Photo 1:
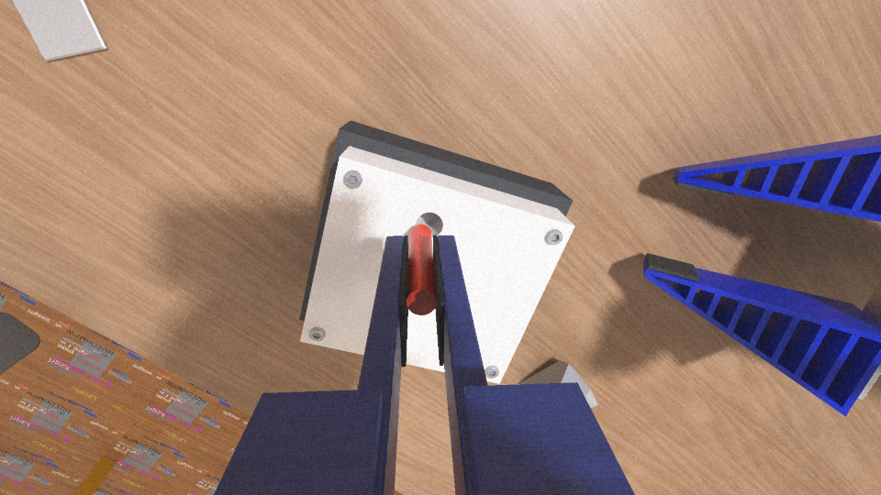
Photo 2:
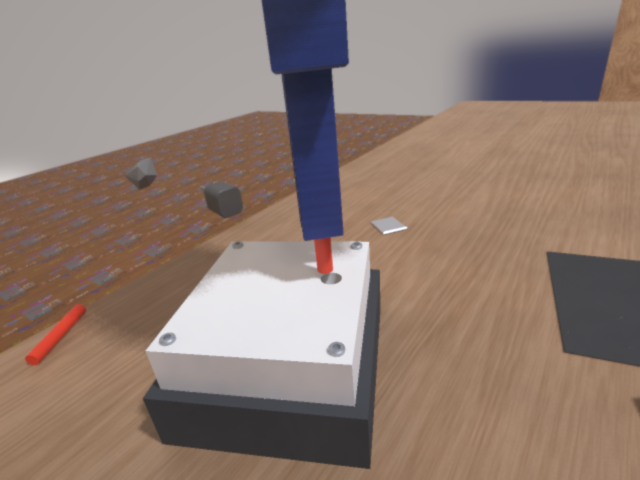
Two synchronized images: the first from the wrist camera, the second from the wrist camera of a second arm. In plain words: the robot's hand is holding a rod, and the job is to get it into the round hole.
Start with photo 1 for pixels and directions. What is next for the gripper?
Shift the rod 2.9 mm right and 1.8 mm towards the camera. Then slide it straight in.
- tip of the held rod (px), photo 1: x=420, y=234
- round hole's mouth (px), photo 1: x=429, y=225
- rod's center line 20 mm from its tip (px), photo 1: x=421, y=261
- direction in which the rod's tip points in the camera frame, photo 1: [-0.05, -0.41, 0.91]
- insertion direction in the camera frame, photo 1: [-0.05, -0.41, 0.91]
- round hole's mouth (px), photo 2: x=331, y=278
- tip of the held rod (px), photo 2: x=325, y=269
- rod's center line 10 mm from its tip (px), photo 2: x=323, y=248
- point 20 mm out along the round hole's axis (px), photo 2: x=327, y=236
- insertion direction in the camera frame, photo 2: [0.09, 0.88, 0.46]
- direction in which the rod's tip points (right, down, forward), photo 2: [0.09, 0.88, 0.46]
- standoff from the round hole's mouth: 3.0 mm
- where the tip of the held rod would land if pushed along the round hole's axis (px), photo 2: x=325, y=275
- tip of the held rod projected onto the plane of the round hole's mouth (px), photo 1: x=420, y=230
